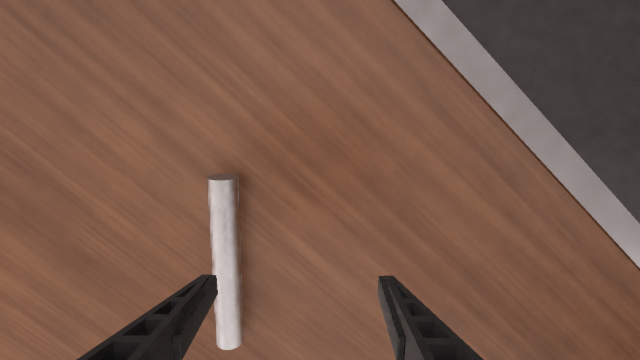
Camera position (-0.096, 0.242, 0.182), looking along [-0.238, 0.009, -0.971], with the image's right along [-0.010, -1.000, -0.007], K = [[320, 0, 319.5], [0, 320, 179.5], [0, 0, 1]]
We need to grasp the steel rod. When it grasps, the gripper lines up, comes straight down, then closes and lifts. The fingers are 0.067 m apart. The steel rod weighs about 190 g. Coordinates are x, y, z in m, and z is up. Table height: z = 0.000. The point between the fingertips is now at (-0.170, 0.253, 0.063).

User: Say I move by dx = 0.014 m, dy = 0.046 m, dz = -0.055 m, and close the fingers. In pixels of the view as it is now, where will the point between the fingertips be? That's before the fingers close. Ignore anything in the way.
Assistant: (225, 209)

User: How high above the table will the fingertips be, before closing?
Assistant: 0.007 m

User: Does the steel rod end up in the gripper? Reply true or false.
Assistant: true

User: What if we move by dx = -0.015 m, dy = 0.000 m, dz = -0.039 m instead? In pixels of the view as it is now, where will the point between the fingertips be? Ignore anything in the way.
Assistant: (303, 269)

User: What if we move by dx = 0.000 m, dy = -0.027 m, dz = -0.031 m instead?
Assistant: (354, 250)

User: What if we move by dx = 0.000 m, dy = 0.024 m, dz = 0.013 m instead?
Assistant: (230, 304)

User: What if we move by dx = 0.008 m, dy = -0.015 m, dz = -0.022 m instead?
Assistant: (331, 244)

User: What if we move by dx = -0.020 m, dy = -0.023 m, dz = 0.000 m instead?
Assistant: (350, 324)
